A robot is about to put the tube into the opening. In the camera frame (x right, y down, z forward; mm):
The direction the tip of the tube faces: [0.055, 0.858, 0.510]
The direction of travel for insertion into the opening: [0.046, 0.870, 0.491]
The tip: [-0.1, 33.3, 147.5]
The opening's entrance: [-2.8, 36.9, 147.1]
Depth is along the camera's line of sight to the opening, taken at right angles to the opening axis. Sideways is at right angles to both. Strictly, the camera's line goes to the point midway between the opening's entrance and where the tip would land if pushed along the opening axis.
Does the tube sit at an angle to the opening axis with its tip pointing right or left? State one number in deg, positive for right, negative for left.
0.6

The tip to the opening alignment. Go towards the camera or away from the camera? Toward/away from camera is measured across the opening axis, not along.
towards

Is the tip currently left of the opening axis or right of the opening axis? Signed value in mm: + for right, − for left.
3

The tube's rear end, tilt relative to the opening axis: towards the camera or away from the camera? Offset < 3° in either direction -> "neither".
neither
